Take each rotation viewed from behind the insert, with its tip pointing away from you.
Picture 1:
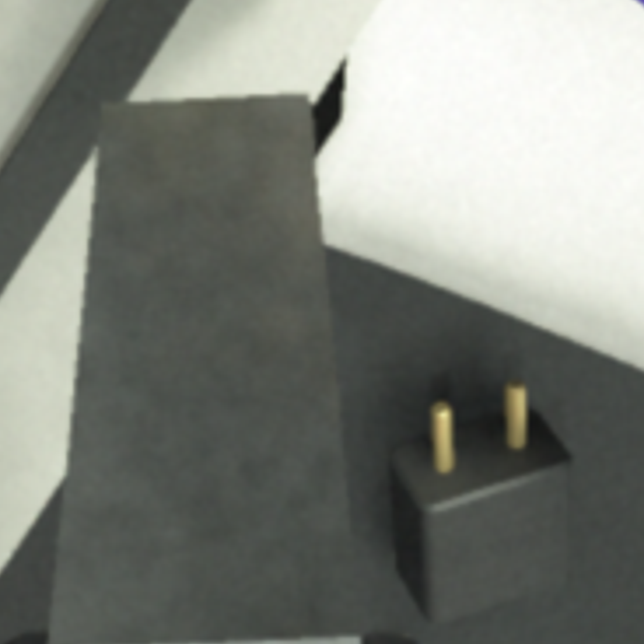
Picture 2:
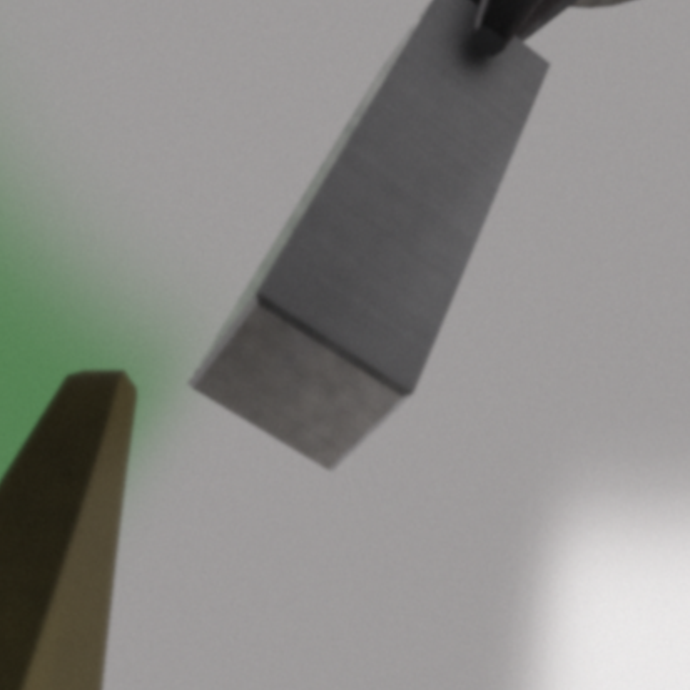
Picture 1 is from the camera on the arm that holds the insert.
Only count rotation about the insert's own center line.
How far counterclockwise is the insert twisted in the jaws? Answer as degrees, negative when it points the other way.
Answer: 4
